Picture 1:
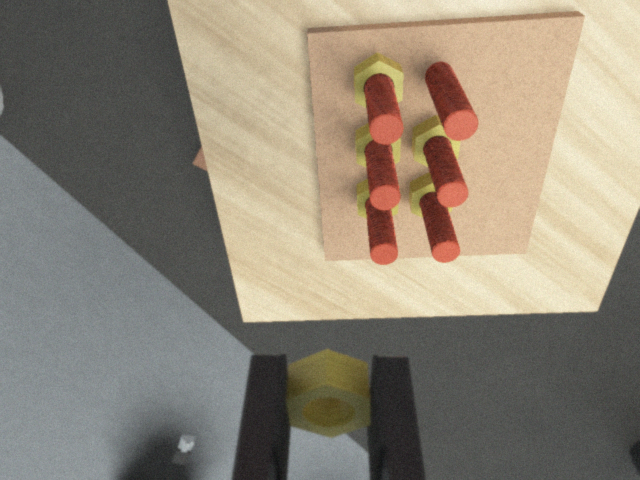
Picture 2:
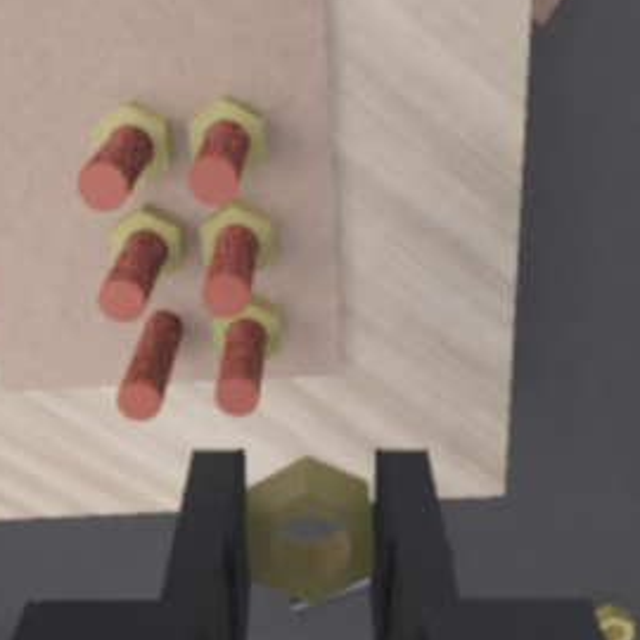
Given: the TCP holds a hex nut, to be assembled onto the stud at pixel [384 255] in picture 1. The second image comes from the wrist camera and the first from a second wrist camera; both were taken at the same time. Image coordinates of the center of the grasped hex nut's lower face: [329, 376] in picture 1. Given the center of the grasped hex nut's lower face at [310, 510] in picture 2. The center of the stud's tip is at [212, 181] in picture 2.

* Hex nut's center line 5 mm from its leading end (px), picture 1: [328, 397]
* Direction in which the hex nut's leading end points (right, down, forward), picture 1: [0.02, -0.63, 0.78]
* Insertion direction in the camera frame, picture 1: [0.02, -0.63, 0.78]
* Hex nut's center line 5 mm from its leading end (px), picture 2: [310, 533]
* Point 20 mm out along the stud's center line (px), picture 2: [200, 214]
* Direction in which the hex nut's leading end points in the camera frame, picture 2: [-0.02, -0.47, 0.88]
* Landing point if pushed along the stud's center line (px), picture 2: [312, 306]
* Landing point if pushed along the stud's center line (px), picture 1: [330, 192]

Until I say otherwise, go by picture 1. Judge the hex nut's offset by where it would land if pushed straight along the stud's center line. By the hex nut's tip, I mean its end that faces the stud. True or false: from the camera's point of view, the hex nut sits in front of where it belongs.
True

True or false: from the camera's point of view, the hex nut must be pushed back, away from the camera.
True

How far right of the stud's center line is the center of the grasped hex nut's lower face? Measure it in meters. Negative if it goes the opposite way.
-0.0164

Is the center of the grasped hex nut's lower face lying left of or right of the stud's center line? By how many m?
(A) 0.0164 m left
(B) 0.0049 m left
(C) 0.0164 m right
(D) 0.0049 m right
A

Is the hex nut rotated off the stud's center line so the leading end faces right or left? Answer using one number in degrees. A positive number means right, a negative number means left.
0

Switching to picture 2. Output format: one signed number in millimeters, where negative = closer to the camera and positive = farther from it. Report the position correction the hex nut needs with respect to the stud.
-22.3

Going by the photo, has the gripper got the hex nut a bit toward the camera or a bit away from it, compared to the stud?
A bit away from the camera, 22.3 mm.
